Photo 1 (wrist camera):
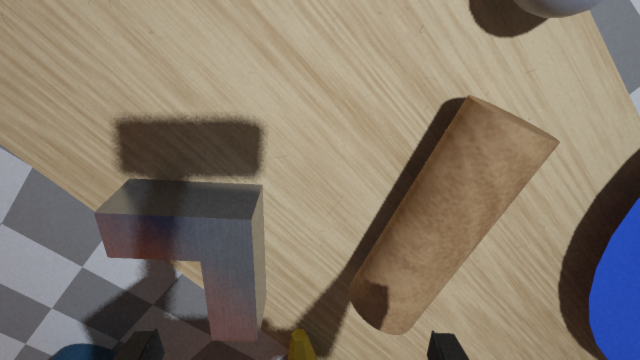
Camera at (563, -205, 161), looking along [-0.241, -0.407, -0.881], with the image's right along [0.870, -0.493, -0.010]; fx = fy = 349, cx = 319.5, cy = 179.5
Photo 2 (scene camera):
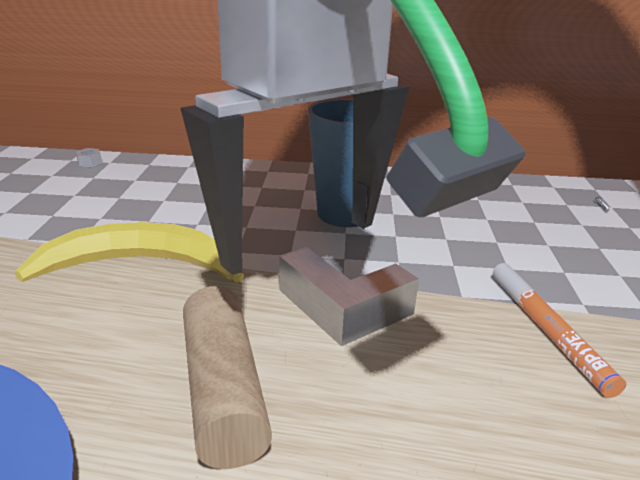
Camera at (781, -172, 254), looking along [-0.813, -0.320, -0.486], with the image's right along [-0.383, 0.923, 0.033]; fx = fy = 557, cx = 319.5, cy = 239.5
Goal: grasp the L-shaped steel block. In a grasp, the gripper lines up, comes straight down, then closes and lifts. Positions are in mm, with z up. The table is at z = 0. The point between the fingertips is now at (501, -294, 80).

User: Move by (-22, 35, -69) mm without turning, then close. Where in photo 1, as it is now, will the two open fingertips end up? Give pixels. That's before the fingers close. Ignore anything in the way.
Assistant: (135, 192) and (324, 193)

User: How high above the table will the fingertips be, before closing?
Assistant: 11 mm

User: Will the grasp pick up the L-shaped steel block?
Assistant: No

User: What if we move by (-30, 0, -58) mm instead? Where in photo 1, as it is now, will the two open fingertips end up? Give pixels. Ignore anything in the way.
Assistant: (162, 261) and (343, 261)

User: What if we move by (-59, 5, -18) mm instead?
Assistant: (67, 341) and (284, 343)

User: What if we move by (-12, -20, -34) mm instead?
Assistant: (199, 310) and (401, 311)
